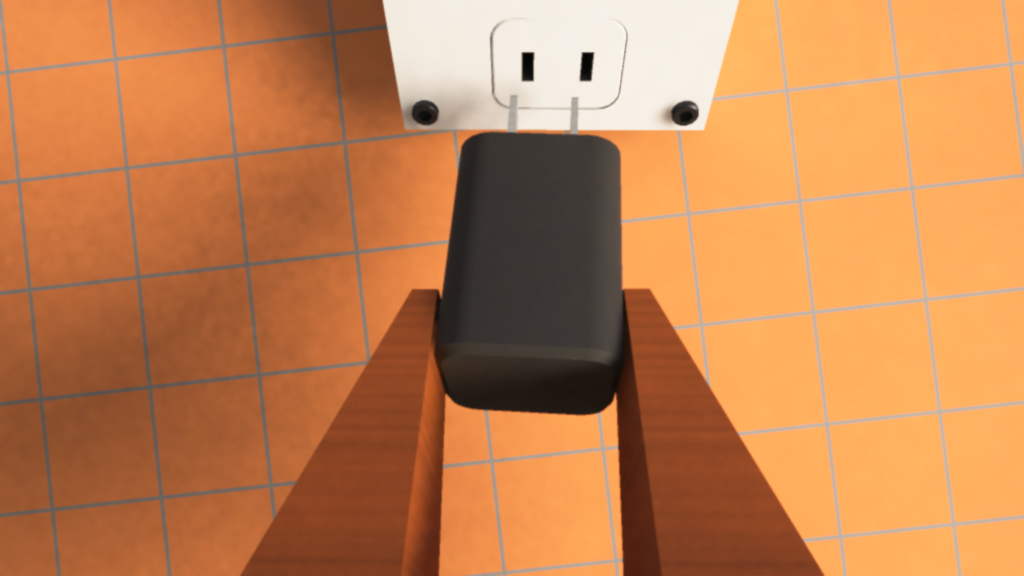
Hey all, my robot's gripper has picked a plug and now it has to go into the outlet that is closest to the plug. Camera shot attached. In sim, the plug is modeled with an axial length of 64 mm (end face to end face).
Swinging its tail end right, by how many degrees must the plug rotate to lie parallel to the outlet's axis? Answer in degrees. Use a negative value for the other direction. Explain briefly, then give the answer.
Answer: Leading end at (544, 105)
50 mm back along its center line: (532, 315)
If it were straight, that would be at (548, 296)
The difference has a component of 17.5 px left
At about 5.78 px/mm, that's 17.5 / 5.78 = 3.0 mm
Its tail end leans asin(3.0 / 50) = 3° that way, so its leading end points right
Final answer: +3
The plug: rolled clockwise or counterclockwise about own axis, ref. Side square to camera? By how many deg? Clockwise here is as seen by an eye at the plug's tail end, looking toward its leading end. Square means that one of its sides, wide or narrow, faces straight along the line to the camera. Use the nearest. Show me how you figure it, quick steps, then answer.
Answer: Across its leading end, its midline runs from (510, 104) to (577, 106)
Square to the camera, that would run from (510, 103) to (577, 107)
So it's rolled about 2° counterclockwise
Final answer: 2° counterclockwise
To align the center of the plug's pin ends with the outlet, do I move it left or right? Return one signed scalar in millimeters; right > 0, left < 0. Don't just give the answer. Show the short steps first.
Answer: Leading end at (544, 105), outlet at (557, 66)
Gap along the axis ≈ 9.0 mm
Pushed straight in, it lands at (543, 79)
Its miss has a component of 13.8 px left
Scale that way ≈ 4.6 px/mm
Offset = 13.8 / 4.6 = 3.0 mm
Final answer: +3.0
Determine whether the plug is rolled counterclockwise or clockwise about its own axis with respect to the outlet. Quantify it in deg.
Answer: 1° counterclockwise
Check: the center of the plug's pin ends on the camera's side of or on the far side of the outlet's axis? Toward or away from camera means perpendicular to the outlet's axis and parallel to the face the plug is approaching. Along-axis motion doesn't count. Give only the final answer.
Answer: Far side
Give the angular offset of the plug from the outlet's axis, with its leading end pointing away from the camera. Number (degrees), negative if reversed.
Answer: -7
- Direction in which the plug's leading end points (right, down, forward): [0.07, -0.87, 0.49]
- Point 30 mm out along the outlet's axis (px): (561, 163)
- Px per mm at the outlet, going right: 4.6
